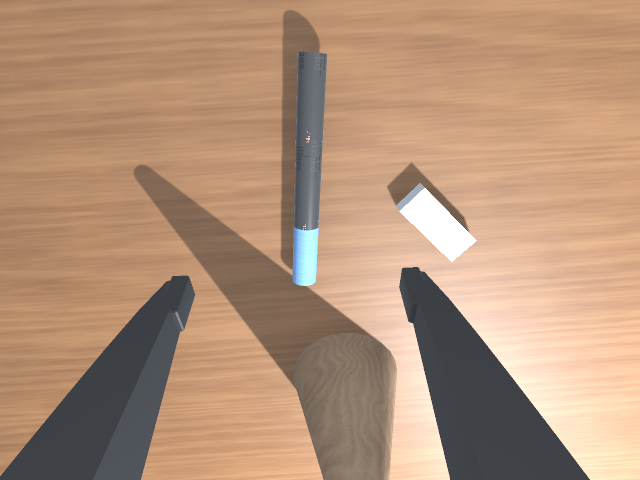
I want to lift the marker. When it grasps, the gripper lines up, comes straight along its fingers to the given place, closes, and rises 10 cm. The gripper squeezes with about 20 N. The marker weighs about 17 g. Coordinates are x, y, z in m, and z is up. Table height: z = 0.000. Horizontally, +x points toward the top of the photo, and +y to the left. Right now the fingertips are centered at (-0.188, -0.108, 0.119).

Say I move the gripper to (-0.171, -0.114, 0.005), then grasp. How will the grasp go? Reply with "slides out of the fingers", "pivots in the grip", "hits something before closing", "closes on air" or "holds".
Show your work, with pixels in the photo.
Open fingertips: (252, 165) and (372, 161)
Their height above the table: 0.005 m
Way in: clear.
The fingers overlap it by 0.012 m from their tips.
Width at the pads: 0.016 m
Once gripped, the pads press on it about 5° from head-on.
Weight: about 17 g
Center of mass: (307, 180)
The pads can hold that.
Answer: holds

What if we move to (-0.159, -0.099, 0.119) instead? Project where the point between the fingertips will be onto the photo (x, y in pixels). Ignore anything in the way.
(266, 202)

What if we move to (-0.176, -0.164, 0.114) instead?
(456, 242)

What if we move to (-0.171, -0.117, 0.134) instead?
(323, 256)

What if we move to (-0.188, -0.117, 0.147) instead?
(325, 329)

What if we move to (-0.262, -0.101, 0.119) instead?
(284, 431)

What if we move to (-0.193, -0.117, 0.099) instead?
(322, 267)

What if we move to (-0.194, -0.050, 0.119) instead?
(133, 297)
